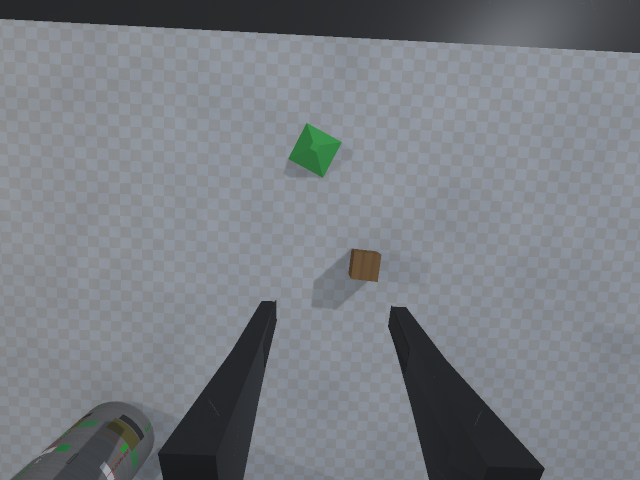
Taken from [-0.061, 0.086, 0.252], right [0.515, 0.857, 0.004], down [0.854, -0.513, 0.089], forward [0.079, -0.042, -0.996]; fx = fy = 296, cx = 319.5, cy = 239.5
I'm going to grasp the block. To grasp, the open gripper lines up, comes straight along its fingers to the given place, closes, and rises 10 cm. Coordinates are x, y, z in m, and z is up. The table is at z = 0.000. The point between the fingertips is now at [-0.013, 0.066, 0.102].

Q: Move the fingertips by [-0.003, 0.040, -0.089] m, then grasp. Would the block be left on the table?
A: No

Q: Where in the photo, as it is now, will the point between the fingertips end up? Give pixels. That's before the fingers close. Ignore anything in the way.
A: [368, 248]

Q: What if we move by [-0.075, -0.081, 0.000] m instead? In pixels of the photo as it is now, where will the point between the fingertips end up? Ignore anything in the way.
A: [123, 271]

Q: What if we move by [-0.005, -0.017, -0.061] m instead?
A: [305, 291]

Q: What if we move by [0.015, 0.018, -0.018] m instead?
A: [371, 309]

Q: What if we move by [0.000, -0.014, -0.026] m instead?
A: [311, 310]
